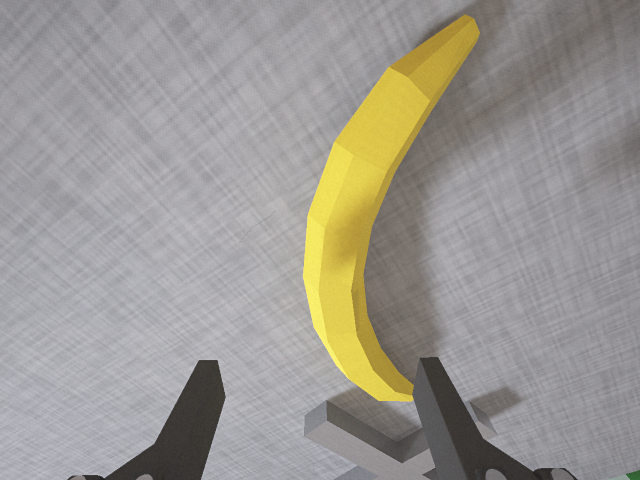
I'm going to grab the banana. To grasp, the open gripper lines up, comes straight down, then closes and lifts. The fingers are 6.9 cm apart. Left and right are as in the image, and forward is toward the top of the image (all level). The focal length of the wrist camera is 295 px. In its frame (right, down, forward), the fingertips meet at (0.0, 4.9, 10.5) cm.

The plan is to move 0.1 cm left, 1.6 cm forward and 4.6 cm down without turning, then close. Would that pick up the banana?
Yes.

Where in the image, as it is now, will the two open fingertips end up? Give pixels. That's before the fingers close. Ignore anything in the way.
(243, 271) and (388, 270)

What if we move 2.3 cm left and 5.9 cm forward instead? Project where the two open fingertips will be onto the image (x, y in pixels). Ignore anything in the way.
(103, 228) and (362, 226)
